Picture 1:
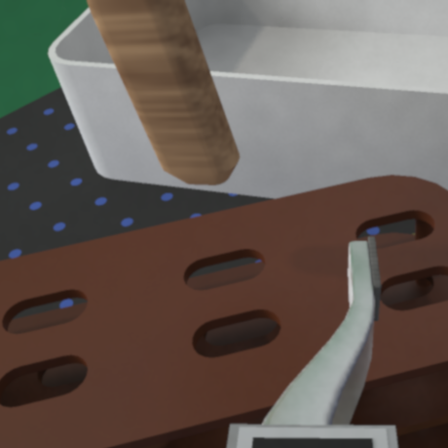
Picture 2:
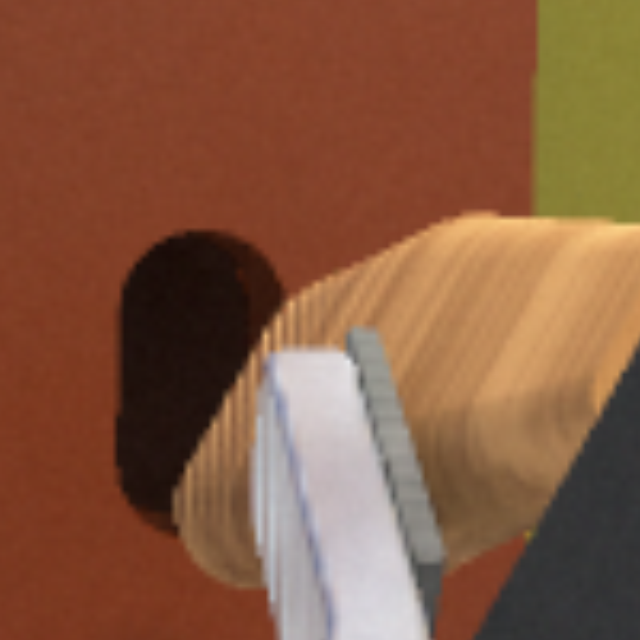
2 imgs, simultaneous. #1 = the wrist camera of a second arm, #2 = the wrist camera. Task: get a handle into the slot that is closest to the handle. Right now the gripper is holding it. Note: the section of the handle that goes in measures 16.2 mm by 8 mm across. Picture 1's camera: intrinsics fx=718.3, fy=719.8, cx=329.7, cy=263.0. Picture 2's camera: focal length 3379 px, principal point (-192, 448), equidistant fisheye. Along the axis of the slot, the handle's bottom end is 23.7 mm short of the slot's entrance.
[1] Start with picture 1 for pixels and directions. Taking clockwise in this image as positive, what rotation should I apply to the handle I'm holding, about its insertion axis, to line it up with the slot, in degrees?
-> -29.8°
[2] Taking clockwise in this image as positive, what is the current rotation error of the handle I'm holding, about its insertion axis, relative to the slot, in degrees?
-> +29.8°
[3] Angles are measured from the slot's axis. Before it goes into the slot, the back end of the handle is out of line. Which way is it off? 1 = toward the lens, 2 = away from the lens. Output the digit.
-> 2
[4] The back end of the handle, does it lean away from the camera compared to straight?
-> Yes
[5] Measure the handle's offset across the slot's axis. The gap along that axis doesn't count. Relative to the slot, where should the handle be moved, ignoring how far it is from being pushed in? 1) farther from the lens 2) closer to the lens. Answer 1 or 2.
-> 2
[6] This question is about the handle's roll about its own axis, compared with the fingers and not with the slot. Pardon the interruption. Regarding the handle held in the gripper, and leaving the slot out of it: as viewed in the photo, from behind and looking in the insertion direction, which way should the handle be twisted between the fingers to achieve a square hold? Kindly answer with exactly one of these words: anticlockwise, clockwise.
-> anticlockwise
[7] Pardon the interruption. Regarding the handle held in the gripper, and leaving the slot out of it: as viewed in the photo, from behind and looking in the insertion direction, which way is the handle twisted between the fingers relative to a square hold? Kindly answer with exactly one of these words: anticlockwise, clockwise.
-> clockwise
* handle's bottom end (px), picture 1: (207, 177)
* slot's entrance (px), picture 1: (224, 269)
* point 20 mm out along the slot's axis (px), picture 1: (204, 199)
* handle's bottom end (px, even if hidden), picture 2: (285, 439)
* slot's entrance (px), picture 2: (201, 386)
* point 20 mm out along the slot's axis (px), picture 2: (238, 404)
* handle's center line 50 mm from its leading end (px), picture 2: (511, 384)
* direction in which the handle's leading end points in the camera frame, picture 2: [-0.02, 0.04, 1.00]
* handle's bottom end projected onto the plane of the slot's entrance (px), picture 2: (236, 413)
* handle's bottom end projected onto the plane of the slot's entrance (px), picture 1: (230, 261)
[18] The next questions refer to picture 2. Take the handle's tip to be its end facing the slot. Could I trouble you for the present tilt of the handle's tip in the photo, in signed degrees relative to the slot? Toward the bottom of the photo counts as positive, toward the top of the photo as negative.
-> +5.7°
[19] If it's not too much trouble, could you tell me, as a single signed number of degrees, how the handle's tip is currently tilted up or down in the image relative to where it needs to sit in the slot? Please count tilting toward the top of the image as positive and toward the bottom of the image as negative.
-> -5.7°
